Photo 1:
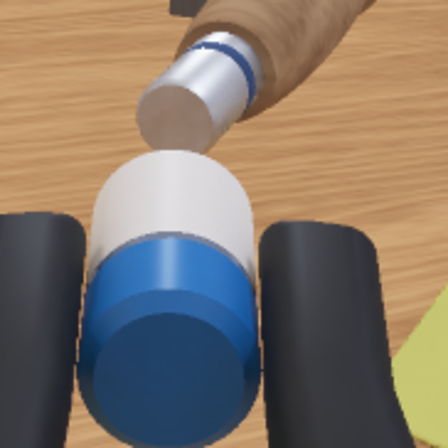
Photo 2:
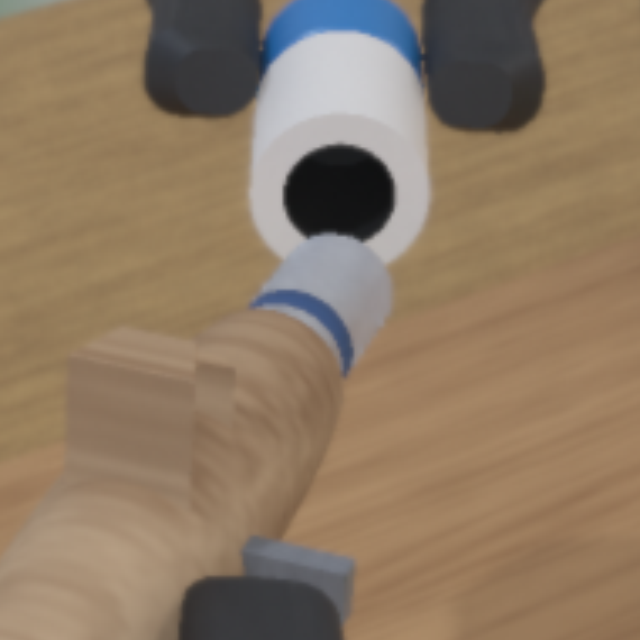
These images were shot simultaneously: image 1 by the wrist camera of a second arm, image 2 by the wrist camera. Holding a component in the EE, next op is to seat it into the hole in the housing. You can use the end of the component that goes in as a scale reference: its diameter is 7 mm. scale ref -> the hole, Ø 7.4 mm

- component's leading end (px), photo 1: [174, 122]
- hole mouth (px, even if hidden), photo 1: [172, 224]
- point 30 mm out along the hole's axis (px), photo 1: [175, 81]
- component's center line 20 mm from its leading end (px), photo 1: [247, 49]
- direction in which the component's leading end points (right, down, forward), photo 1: [-0.30, 0.34, -0.89]
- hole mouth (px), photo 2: [339, 196]
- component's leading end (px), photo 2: [340, 282]
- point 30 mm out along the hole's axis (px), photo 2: [337, 417]
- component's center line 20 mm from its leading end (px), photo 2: [227, 435]
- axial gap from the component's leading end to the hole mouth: 16.1 mm
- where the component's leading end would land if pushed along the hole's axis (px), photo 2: [341, 172]
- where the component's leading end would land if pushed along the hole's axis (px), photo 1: [172, 203]
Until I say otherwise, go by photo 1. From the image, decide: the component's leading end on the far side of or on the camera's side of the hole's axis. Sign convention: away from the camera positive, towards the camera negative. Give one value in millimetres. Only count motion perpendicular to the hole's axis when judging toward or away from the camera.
-1.7
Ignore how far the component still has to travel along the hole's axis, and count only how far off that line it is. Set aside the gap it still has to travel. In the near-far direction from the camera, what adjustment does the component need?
Move it farther from the camera.
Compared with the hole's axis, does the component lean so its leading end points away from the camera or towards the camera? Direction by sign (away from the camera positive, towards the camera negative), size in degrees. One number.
-1.3
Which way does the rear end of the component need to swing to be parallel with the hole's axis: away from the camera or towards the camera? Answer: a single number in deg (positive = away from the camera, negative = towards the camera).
-1.3
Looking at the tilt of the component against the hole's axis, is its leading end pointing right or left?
left
